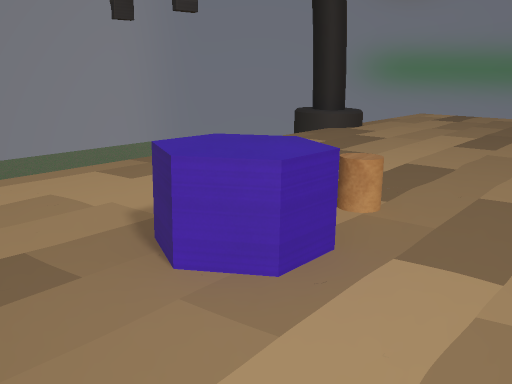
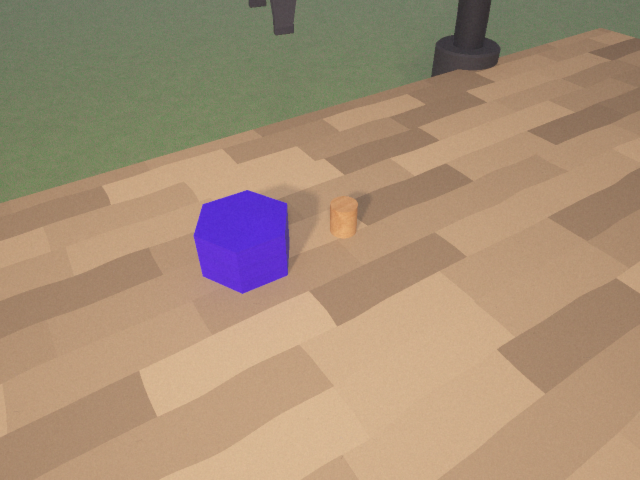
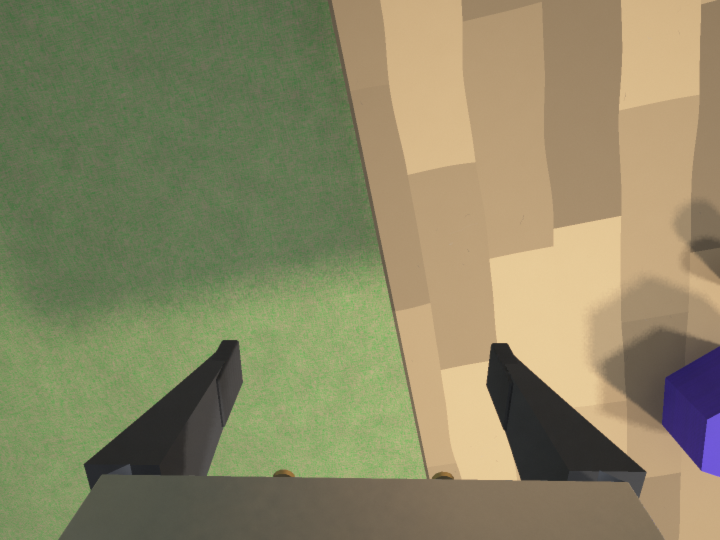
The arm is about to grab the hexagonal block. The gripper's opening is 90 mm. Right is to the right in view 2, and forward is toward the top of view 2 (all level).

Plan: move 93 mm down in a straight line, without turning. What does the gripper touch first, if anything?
Nothing
